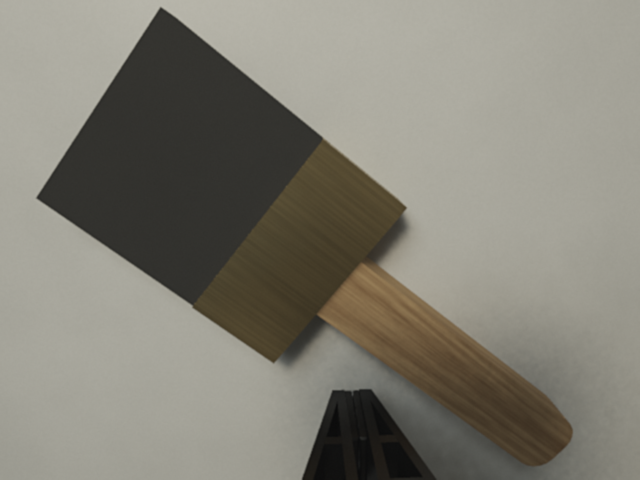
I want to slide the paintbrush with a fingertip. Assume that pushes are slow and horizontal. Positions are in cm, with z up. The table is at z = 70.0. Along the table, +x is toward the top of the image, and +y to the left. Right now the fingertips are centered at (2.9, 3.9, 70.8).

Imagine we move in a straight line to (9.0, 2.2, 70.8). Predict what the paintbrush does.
It slides, and turns counterclockwise by about 35° (seen from above).
